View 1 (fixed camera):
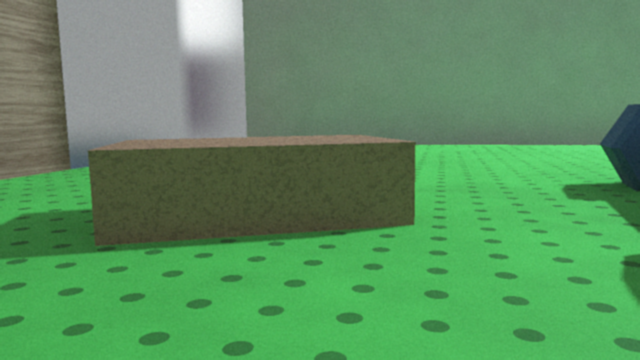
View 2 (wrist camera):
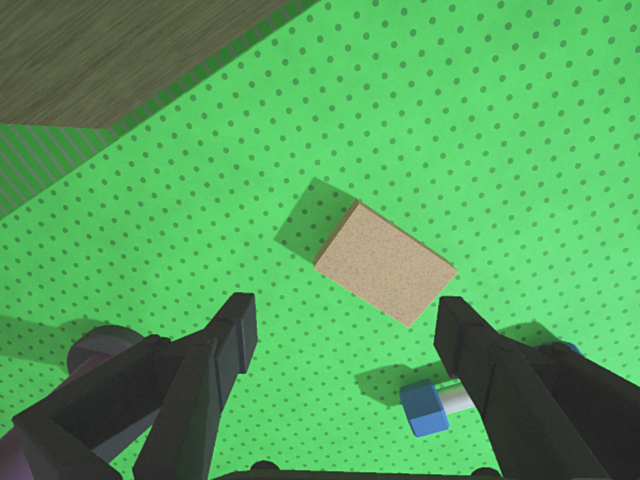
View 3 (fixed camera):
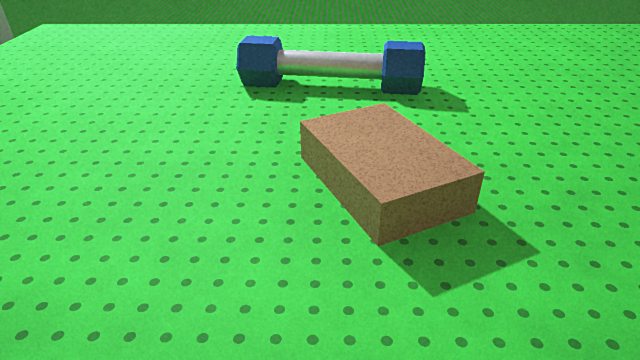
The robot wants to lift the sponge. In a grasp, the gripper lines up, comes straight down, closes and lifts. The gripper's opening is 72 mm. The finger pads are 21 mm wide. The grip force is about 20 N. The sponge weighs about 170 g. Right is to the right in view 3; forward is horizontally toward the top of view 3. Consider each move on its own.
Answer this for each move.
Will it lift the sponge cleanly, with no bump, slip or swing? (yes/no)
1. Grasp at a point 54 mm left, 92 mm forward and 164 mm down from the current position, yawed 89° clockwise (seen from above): no
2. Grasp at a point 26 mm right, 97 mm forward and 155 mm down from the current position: no
